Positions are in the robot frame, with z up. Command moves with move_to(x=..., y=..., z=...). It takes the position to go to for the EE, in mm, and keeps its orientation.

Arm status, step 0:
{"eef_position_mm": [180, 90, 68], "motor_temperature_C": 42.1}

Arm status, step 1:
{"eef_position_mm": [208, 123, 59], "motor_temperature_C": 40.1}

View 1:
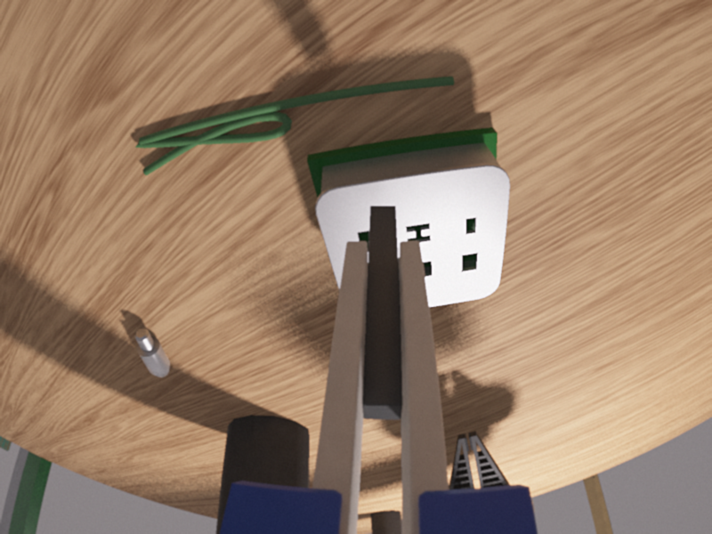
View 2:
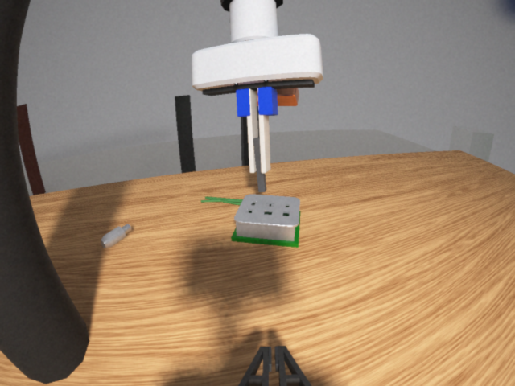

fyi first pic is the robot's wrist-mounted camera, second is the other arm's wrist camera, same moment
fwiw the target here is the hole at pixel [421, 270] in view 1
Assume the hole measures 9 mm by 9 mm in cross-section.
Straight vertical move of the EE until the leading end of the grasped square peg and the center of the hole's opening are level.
move_to(x=208, y=123, z=50)
